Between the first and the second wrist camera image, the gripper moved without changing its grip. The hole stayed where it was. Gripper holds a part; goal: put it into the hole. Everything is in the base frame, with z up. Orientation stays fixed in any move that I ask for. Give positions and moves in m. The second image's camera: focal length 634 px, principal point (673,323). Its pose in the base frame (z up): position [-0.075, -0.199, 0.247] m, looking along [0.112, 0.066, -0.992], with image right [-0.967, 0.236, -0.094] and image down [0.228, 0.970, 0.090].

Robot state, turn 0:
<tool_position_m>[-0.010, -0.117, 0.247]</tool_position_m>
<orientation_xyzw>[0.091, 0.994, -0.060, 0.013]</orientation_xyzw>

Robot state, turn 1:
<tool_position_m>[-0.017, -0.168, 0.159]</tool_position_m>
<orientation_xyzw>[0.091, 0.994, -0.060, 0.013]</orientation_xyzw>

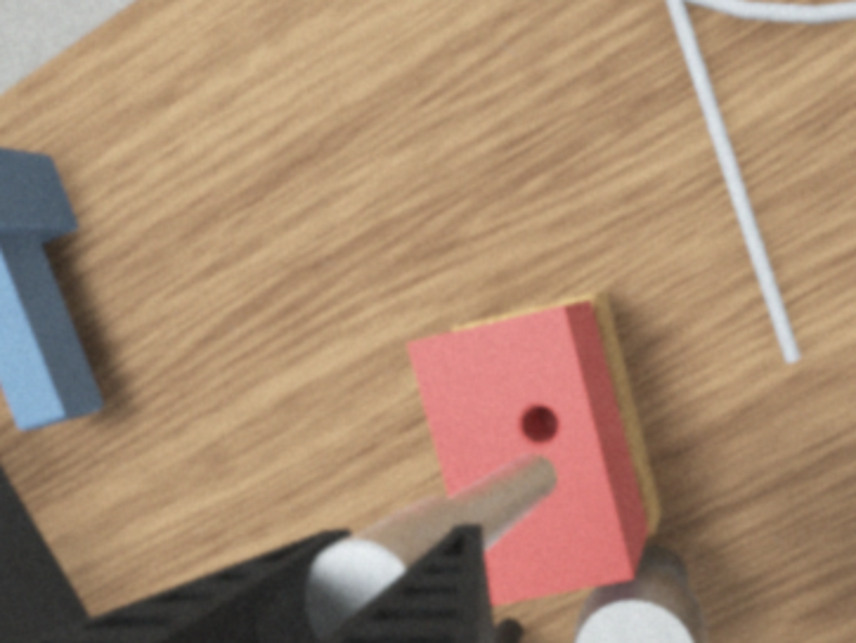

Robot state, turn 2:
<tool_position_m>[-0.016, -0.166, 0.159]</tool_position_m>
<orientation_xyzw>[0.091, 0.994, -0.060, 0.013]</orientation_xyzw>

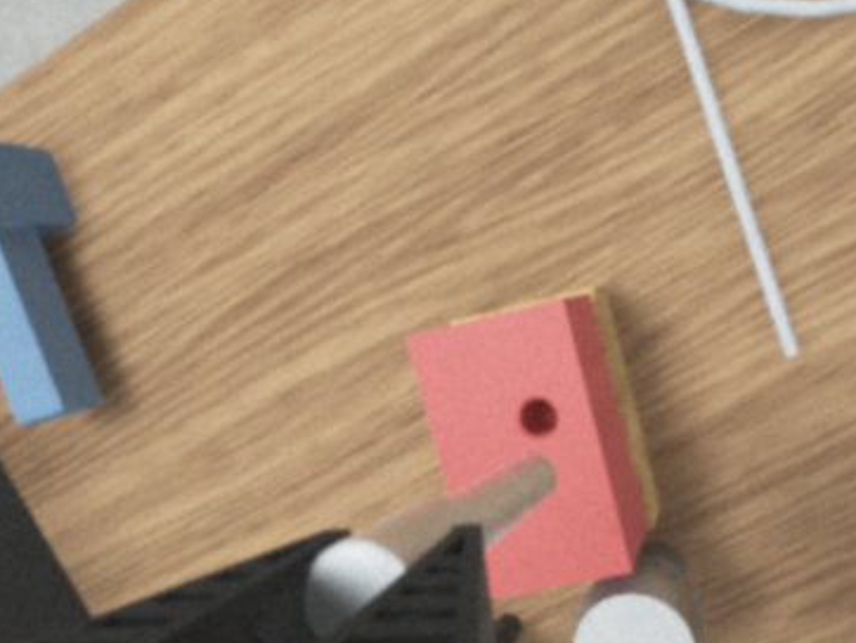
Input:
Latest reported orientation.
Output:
[0.091, 0.994, -0.060, 0.013]
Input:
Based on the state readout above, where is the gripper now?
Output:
[-0.016, -0.166, 0.159]
